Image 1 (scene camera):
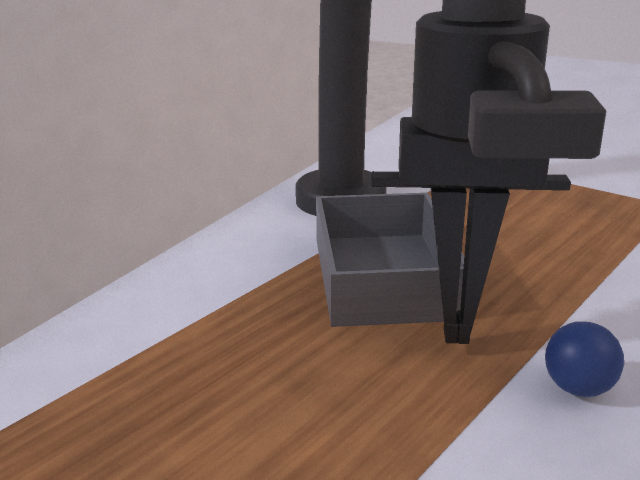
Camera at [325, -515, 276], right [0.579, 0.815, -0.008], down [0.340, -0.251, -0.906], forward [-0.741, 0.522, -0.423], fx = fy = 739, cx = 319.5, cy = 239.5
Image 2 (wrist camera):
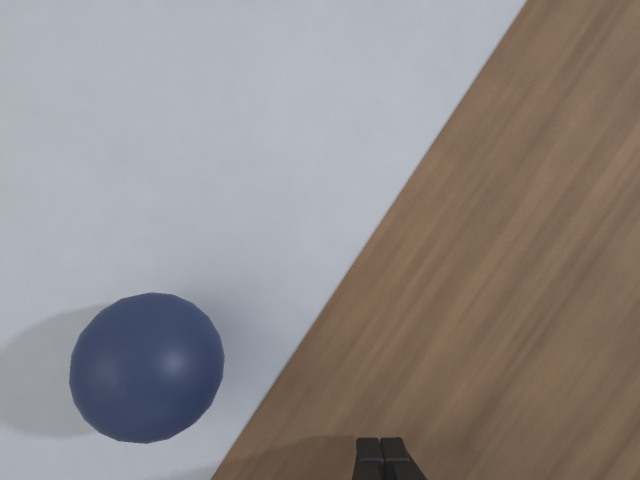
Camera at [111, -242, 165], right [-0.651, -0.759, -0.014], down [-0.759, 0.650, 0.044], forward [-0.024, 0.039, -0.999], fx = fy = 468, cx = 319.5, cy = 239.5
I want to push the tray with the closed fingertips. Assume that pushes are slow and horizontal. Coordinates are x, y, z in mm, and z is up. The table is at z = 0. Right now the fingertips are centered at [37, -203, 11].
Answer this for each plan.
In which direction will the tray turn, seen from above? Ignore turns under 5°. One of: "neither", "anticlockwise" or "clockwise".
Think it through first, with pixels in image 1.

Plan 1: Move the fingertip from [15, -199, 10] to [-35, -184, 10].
Center of mass: [384, 259]
Path: [435, 321] to [404, 287]
The line of the push goes through the center of mass.
That leaves almost no lever to turn it.
Answer: neither
